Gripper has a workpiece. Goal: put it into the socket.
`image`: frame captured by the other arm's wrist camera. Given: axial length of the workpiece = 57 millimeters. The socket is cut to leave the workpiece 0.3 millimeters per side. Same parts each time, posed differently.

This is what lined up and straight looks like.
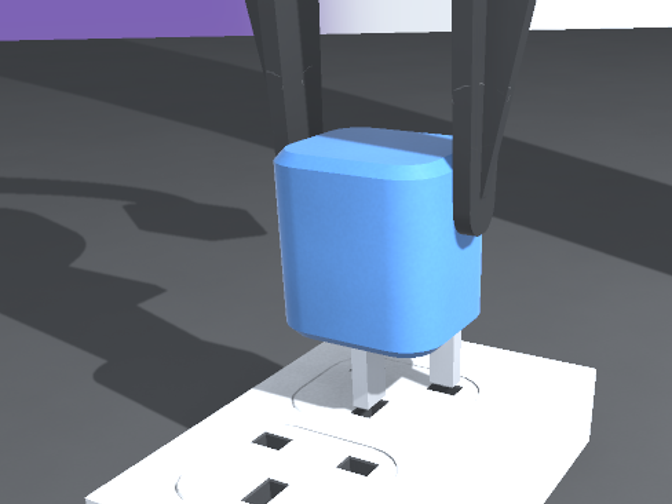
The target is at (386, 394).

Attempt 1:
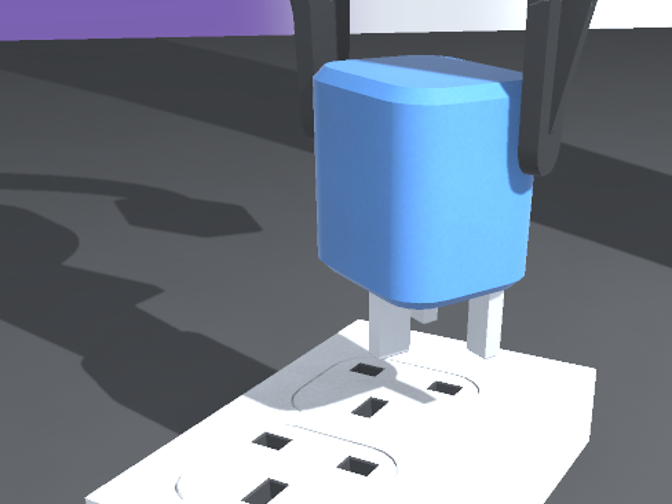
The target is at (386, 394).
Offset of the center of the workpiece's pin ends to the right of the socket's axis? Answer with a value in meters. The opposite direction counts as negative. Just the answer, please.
0.0074
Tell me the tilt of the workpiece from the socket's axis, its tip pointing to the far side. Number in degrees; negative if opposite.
1.1
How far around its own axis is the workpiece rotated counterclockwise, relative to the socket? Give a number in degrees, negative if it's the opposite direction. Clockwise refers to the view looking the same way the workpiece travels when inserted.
-25.4
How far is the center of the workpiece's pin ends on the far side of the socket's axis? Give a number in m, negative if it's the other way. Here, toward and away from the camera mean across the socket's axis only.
-0.0102

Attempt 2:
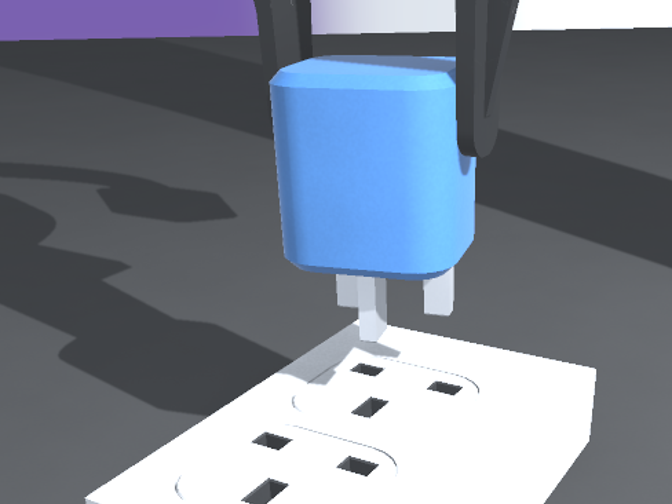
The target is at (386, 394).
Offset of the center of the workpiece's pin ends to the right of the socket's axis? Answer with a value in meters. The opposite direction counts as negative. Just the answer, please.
-0.0002
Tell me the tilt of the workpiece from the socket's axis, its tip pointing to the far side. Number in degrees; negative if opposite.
-0.1
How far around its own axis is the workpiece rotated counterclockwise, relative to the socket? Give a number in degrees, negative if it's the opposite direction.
13.0
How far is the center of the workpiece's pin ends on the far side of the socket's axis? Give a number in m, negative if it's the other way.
0.0046

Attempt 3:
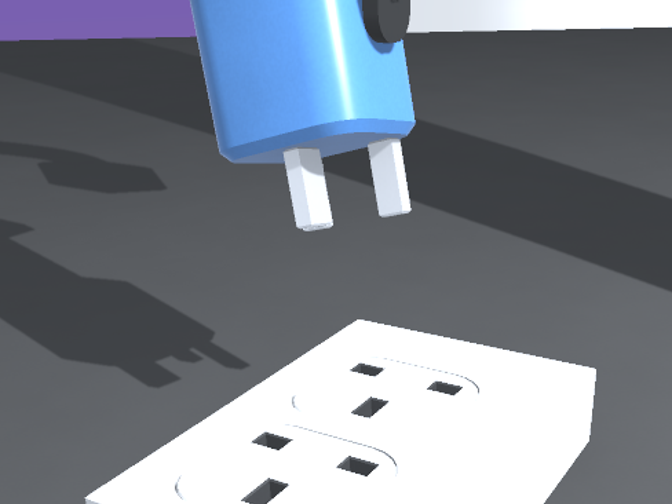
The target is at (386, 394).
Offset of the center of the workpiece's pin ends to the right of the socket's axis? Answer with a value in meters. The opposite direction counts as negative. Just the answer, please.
-0.0107
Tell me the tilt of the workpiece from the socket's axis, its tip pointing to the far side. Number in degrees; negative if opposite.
-18.3
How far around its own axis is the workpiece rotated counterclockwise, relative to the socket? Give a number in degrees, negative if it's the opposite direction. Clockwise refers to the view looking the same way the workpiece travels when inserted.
1.1
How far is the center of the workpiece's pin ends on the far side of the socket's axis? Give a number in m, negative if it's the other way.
0.0101

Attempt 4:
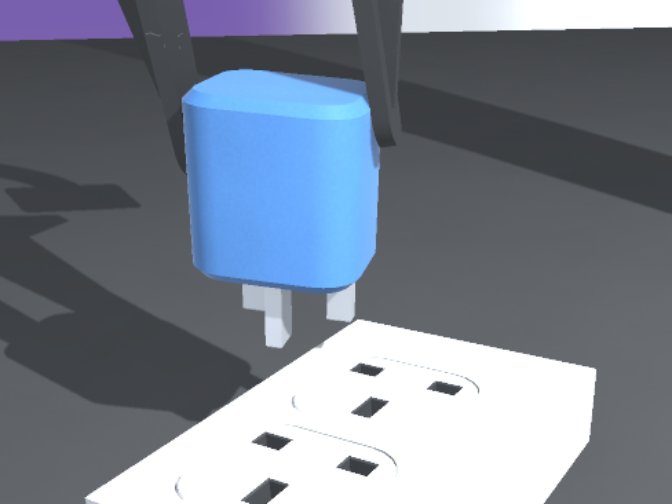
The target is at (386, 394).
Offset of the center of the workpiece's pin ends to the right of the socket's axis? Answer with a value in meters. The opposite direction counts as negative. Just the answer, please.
-0.0229
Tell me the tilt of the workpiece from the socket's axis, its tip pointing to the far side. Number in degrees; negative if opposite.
2.5
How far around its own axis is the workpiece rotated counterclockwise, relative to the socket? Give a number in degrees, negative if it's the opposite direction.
18.7
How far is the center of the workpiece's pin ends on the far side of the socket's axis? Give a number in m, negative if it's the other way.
0.0157

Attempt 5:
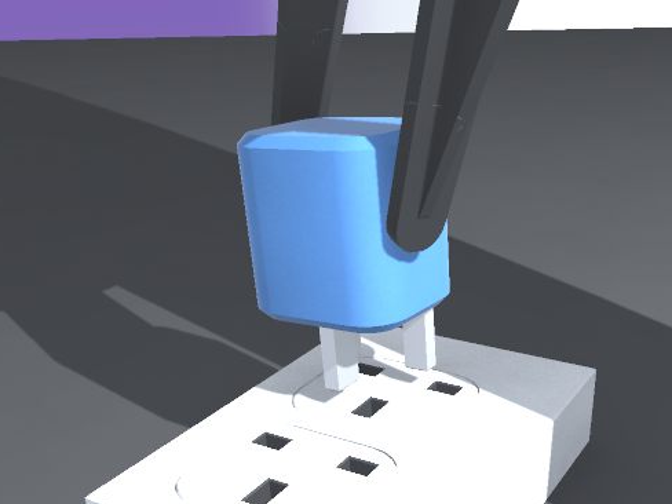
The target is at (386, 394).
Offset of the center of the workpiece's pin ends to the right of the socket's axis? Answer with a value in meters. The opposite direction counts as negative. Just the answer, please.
-0.0058
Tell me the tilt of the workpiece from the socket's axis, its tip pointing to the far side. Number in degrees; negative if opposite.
-4.0
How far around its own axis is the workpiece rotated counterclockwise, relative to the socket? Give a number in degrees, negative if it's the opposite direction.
-3.3
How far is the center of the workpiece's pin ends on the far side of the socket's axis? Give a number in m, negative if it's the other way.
0.0030

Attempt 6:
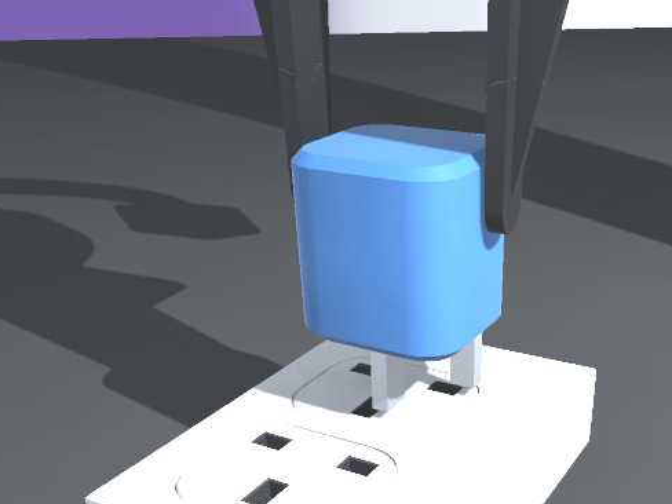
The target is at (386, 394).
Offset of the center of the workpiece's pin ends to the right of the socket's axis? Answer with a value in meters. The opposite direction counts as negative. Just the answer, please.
0.0047
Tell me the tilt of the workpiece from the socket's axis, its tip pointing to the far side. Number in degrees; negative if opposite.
1.1
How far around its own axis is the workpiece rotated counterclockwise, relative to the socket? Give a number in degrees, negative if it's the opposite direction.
-1.0
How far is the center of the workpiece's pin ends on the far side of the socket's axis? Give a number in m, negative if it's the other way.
-0.0029

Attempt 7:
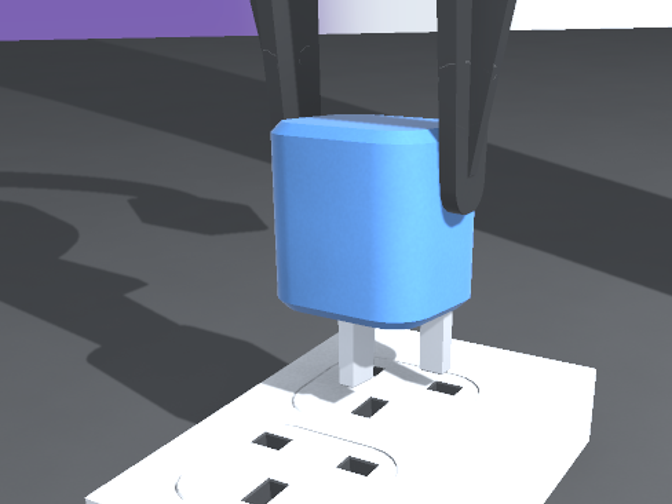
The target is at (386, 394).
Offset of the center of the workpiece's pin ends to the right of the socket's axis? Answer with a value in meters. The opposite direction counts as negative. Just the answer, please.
-0.0025
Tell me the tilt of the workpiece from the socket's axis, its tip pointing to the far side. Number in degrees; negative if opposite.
-5.4
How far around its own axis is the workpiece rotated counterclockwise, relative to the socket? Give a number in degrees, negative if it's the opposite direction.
-3.8
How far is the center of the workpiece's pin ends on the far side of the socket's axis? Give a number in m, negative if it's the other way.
0.0017
